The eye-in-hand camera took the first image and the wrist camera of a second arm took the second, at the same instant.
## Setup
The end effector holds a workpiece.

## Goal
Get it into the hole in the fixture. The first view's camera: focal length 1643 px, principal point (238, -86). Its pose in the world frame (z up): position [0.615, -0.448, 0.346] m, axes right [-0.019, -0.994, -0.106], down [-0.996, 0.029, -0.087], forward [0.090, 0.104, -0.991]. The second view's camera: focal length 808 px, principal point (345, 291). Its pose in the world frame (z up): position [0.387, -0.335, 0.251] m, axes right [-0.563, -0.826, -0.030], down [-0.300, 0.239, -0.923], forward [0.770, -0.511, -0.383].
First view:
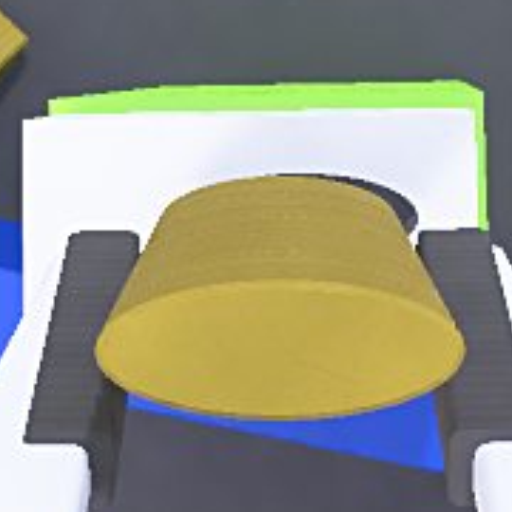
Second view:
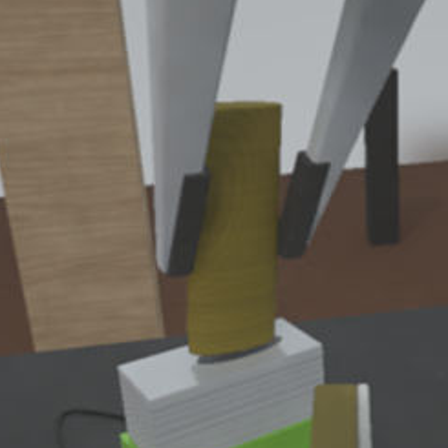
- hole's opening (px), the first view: (299, 218)
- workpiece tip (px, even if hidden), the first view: (278, 220)
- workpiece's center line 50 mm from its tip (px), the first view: (278, 295)
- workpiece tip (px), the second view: (232, 345)
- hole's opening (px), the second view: (240, 349)
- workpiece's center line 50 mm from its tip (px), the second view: (234, 189)
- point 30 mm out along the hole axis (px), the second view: (232, 259)
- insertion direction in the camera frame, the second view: [0.03, 0.92, 0.38]
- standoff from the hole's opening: 2.3 mm
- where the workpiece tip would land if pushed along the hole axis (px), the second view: (233, 351)
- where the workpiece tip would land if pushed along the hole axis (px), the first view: (279, 218)
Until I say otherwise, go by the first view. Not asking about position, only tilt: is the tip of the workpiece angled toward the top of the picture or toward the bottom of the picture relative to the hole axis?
up
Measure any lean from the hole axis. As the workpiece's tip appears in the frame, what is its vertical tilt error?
Tip tilted up
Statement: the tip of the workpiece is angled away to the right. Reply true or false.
false
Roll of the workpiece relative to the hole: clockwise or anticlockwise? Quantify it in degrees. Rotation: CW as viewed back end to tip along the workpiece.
clockwise, 1°
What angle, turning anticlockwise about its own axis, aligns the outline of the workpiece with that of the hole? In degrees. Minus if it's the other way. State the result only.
+1
